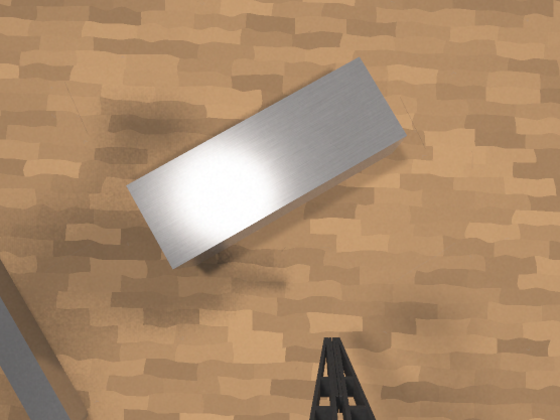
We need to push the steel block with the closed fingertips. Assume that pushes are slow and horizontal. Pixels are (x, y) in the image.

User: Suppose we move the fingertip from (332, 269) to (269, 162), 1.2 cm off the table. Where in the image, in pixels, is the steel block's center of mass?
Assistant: (272, 167)

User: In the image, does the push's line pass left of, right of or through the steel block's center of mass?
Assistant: Through it

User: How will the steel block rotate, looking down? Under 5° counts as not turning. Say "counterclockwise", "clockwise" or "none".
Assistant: none
